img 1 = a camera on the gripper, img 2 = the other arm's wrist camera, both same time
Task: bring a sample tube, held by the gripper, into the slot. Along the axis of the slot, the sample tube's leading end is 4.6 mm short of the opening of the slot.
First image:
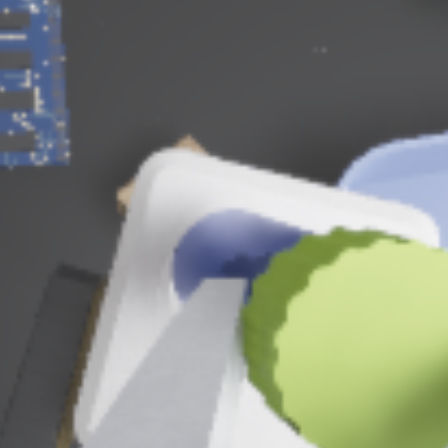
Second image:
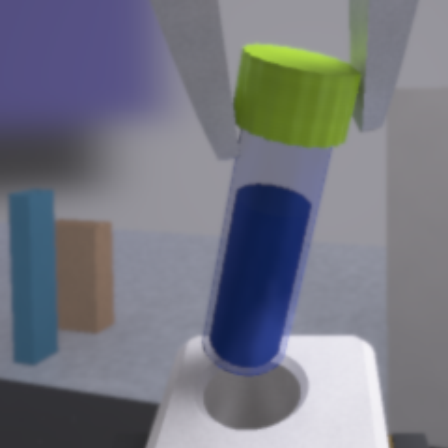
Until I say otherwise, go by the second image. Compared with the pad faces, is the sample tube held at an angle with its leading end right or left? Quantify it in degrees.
left, 19°
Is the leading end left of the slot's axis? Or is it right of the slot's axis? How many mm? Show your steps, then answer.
Leading end at (243, 349), slot at (252, 386)
Gap along the axis ≈ 4.6 mm
Pushed straight in, it lands at (244, 370)
Its miss has a component of 7.5 px left
Scale that way ≈ 5.64 px/mm
Offset = 7.5 / 5.64 = 1.3 mm
=> left, 1.3 mm
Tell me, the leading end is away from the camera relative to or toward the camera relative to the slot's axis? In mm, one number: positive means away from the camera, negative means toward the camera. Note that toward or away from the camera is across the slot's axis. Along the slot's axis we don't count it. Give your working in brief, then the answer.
Leading end at (243, 349), slot at (252, 386)
Gap along the axis ≈ 4.6 mm
Pushed straight in, it lands at (244, 370)
Its miss has a component of 15.8 px away from the camera
Scale that way ≈ 3.88 px/mm
Offset = 15.8 / 3.88 = 4.1 mm
=> 4.1
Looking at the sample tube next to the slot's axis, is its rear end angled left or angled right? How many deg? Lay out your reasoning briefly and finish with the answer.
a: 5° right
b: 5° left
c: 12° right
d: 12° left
Leading end at (243, 349)
50 mm back along its center line: (298, 81)
If it were straight, that would be at (232, 76)
The difference has a component of 65.7 px right
At about 6.45 px/mm, that's 65.7 / 6.45 = 10.2 mm
Its rear end leans asin(10.2 / 50) = 12° that way, so its leading end points left
=> c
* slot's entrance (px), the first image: (239, 299)
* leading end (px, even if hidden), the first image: (233, 270)
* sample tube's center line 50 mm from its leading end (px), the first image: (378, 348)
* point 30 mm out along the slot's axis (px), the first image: (248, 337)
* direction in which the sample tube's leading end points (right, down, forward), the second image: [-0.20, 0.94, 0.27]
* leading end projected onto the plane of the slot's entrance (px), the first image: (232, 266)
